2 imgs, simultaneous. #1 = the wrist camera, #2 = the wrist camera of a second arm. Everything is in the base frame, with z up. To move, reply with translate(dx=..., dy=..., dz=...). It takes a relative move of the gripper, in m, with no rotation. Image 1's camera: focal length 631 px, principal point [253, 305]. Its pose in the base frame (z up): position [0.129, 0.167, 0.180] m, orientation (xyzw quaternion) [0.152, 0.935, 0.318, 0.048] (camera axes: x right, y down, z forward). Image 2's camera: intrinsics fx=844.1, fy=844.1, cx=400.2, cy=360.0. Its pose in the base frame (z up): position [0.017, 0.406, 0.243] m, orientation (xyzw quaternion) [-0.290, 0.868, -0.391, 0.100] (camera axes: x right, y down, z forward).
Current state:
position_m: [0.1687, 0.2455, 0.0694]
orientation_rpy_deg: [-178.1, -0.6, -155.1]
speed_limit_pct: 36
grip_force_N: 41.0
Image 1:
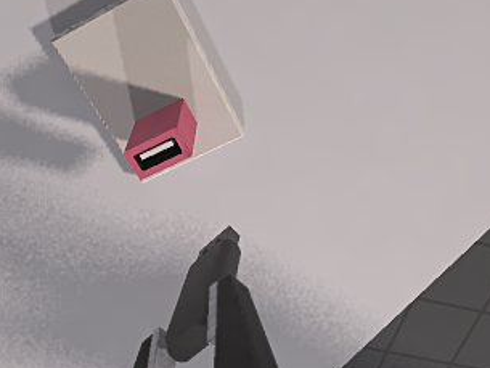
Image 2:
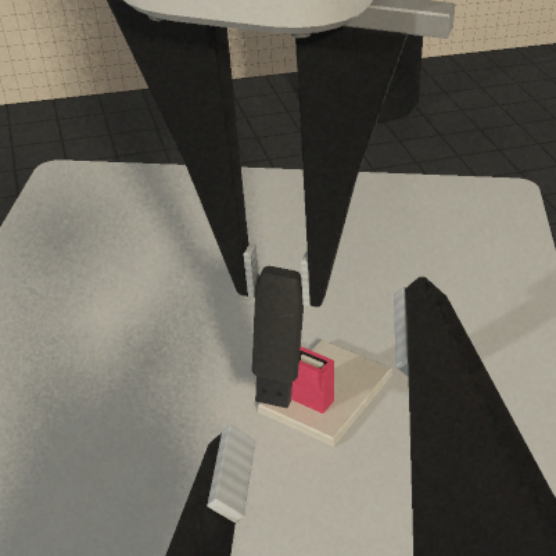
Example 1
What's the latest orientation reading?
[-178.1, -0.6, -155.1]

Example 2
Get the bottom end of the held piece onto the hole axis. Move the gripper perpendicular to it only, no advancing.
translate(dx=0.0069, dy=-0.0287, dz=0.0000)

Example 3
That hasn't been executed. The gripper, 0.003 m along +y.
translate(dx=0.0000, dy=0.0030, dz=0.0000)
